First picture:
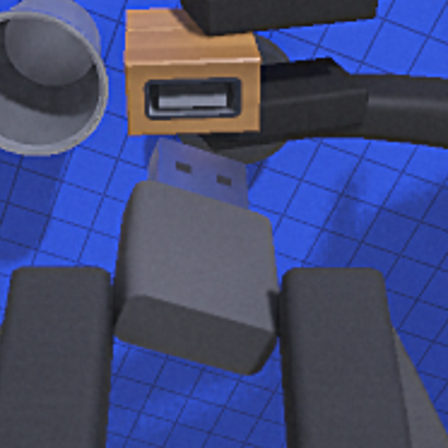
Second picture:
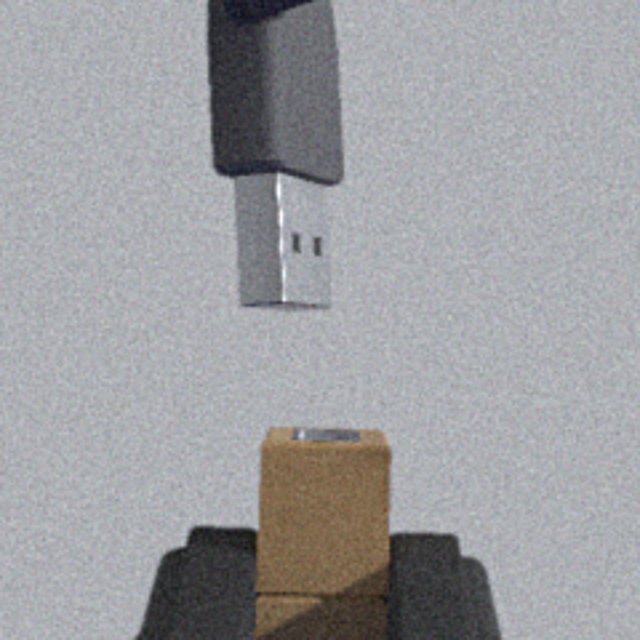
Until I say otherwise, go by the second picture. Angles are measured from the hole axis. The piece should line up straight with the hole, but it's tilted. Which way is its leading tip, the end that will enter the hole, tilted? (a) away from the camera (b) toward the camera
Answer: b

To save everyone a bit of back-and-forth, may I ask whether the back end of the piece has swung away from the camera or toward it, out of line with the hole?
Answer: Away

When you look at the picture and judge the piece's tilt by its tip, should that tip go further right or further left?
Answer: The tip should go further left.

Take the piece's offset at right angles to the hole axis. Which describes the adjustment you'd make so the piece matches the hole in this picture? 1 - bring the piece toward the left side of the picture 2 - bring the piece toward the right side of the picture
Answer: 2

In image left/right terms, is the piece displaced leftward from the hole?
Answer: Yes
